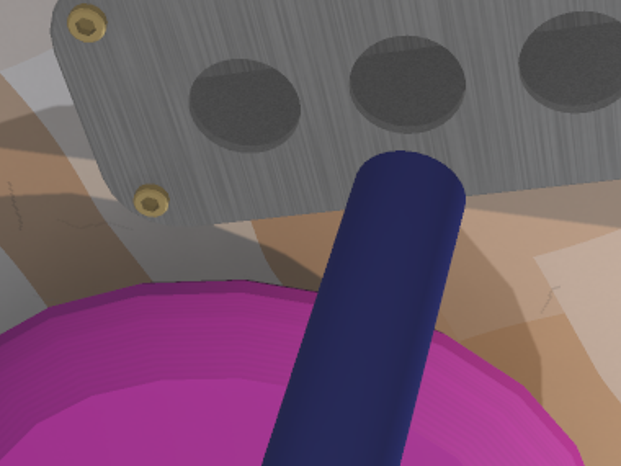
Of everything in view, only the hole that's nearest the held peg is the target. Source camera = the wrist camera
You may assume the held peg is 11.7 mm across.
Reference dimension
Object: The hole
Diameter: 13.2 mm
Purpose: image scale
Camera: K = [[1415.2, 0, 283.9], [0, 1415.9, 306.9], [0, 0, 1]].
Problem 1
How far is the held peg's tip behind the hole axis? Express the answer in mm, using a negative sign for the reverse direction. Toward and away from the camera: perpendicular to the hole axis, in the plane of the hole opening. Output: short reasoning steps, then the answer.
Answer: Tip at (411, 188), hole at (407, 86)
Gap along the axis ≈ 19.2 mm
Pushed straight in, it lands at (418, 84)
Its miss has a component of 2.5 px toward the viewer
Scale that way ≈ 7.45 px/mm
Offset = 2.5 / 7.45 = 0.3 mm
Answer: -0.3

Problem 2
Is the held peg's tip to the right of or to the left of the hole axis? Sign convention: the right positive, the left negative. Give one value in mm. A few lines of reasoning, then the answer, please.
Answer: Tip at (411, 188), hole at (407, 86)
Gap along the axis ≈ 19.2 mm
Pushed straight in, it lands at (418, 84)
Its miss has a component of 11.5 px to the right
Scale that way ≈ 8.85 px/mm
Offset = 11.5 / 8.85 = 1.3 mm
Answer: 1.3

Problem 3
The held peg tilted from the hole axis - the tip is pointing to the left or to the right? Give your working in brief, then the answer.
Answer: Tip at (411, 188)
30 mm back along its center line: (345, 416)
If it were straight, that would be at (395, 397)
The difference has a component of 49.4 px to the left
At about 11.26 px/mm, that's 49.4 / 11.26 = 4.4 mm
Its tail end leans asin(4.4 / 30) = 8° that way, so its tip points to the right
Answer: right

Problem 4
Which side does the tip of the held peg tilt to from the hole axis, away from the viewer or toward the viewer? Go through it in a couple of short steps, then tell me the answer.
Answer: If it were straight, the held peg would be seen about 38° from end-on
It's seen about 45° from end-on
Its tail end leans 45 - 38 = 7° away from the viewer, so its tip points toward the viewer
Answer: toward

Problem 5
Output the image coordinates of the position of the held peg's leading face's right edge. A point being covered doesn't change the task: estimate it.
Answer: (459, 196)

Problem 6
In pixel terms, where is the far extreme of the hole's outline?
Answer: (403, 133)

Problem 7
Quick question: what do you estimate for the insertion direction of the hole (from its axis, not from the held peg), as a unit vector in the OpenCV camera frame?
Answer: [0.11, -0.67, 0.73]

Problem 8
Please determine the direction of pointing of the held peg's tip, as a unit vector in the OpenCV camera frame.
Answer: [0.25, -0.74, 0.62]
